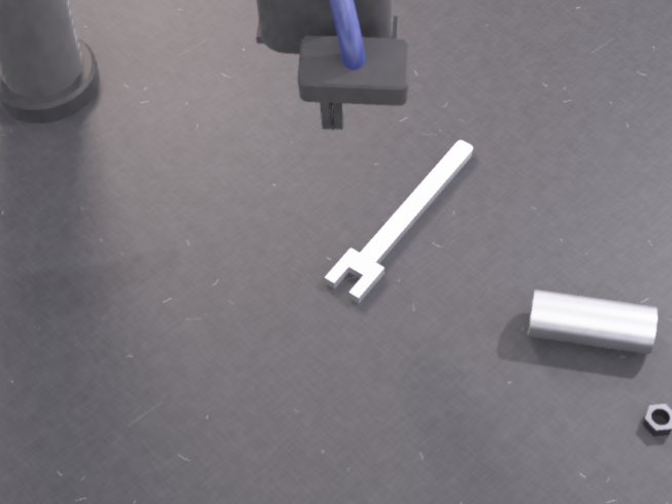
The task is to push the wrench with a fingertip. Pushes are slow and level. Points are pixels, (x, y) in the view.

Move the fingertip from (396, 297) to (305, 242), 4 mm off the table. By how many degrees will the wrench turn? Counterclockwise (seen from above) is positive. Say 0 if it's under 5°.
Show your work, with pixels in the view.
In the view, it goes mostly left.
The center of mass is at (401, 222).
The push's line passes below the center of mass.
Pushing left, below the center of mass, turns it clockwise.
Answer: -39
